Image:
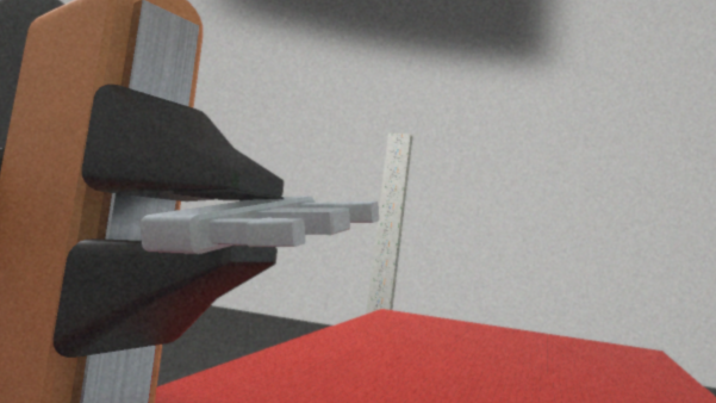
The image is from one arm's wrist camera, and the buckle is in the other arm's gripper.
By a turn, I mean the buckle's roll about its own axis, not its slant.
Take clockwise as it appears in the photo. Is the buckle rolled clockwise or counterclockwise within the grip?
Counterclockwise

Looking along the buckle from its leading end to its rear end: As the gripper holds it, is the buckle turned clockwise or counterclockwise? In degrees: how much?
14° counterclockwise

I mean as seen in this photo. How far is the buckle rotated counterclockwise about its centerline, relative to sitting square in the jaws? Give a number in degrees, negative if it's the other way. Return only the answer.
14
